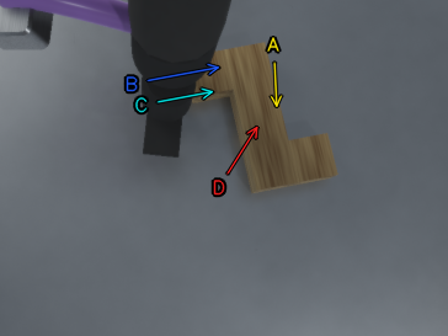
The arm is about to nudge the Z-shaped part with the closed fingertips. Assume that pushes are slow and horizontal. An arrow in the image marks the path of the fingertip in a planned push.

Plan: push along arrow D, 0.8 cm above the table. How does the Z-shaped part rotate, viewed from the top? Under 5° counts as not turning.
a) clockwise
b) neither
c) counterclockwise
c
